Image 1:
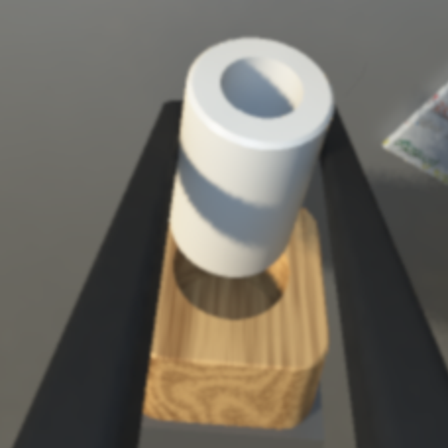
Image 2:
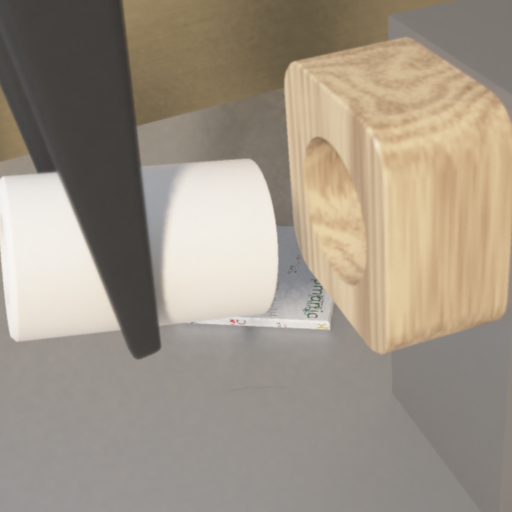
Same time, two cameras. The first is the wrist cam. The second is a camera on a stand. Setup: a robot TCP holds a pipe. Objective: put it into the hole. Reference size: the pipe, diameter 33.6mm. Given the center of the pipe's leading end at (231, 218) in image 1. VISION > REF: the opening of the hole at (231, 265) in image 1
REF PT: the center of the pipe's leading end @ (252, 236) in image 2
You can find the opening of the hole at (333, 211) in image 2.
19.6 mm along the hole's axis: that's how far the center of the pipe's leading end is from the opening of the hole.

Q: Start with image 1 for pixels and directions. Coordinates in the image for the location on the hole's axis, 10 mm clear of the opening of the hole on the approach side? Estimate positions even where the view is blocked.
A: (234, 242)

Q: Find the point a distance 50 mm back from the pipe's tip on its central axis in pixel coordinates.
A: (259, 94)

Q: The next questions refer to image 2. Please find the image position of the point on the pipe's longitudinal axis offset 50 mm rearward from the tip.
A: (18, 258)

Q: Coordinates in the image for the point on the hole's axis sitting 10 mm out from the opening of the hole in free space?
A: (291, 222)

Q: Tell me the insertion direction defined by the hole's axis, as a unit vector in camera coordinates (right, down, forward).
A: [0.95, -0.23, 0.21]

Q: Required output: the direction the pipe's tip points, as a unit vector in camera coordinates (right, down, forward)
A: [0.97, -0.08, 0.24]

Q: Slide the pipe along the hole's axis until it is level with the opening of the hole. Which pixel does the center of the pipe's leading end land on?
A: (336, 214)

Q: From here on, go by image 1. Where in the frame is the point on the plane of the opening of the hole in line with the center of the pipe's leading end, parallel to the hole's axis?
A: (225, 265)

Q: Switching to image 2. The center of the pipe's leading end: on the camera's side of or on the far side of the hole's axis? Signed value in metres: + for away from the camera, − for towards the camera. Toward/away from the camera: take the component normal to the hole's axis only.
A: -0.0014

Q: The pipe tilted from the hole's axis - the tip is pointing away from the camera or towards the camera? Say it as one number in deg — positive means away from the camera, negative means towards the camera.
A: 2

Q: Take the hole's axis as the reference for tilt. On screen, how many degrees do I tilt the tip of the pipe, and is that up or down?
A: 9°, up

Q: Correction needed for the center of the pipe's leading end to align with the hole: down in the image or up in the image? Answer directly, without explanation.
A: Up

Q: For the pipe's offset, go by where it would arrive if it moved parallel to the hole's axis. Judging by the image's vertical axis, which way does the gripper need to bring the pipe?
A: Up
